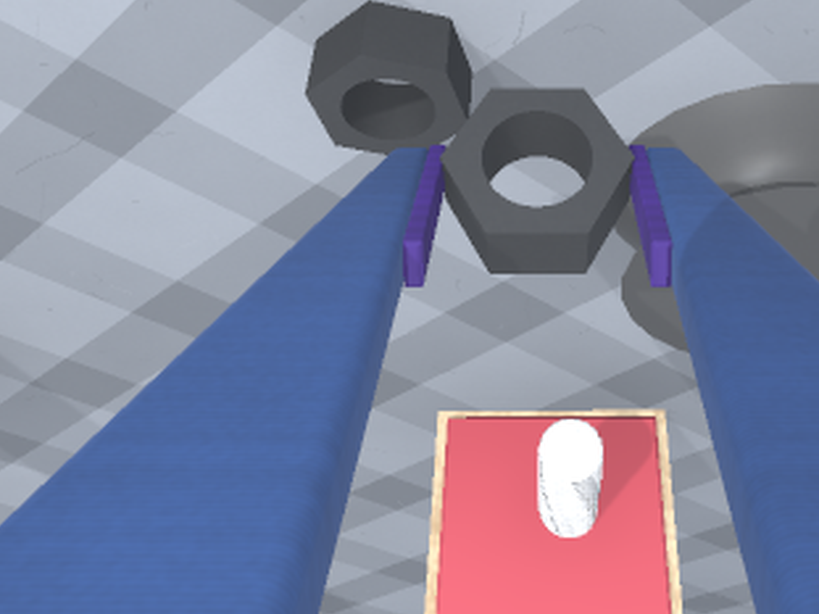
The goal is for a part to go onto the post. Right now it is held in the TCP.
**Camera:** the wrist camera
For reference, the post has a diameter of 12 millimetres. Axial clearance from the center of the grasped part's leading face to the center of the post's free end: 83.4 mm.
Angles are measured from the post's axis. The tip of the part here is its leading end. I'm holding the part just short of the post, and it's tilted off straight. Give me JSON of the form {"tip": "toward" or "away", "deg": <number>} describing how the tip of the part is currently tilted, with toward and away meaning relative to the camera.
{"tip": "away", "deg": 6}
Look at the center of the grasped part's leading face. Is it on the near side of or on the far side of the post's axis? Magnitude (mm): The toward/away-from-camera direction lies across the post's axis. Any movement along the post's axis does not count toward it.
near side, 4.9 mm
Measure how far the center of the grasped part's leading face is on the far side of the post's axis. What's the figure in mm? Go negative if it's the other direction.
-4.9
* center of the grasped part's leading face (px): (537, 201)
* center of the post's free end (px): (571, 448)
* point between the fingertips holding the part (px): (537, 162)
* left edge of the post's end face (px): (539, 447)
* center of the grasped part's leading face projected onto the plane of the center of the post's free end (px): (538, 474)
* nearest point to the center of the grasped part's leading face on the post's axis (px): (585, 170)
